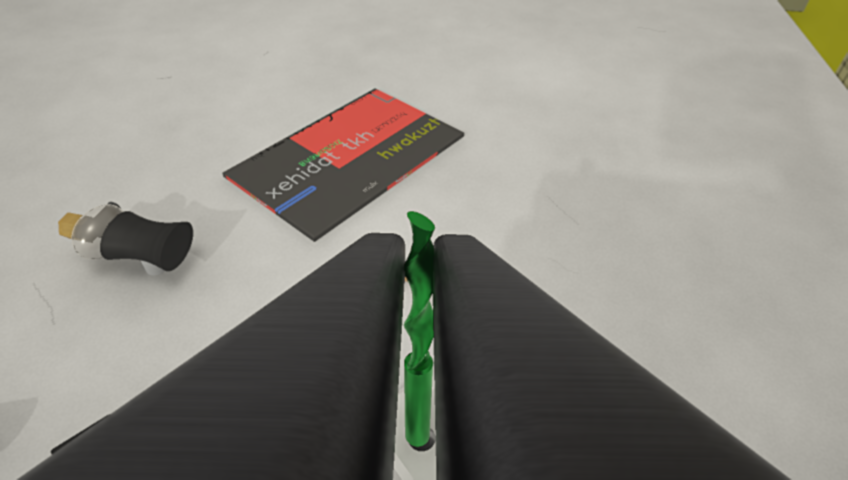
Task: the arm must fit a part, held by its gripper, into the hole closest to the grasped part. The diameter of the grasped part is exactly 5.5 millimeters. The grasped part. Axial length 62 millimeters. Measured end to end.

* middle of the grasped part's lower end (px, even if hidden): [417, 435]
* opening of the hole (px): [421, 437]
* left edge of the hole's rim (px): [407, 437]
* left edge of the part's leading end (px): [407, 435]
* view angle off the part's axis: 28°
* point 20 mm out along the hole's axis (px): [423, 393]
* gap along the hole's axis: 3 mm
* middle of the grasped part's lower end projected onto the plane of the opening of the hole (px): [417, 440]
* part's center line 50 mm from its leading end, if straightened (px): [420, 292]
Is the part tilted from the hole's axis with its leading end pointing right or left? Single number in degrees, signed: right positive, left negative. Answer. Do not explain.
0
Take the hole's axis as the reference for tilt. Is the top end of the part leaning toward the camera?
No
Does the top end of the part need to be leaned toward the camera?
Yes
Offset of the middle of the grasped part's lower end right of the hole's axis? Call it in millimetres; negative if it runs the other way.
-1
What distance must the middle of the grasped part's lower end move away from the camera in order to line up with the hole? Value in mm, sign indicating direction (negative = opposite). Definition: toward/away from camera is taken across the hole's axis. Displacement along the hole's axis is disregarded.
1
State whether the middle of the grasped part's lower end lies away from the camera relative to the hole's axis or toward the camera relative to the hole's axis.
toward
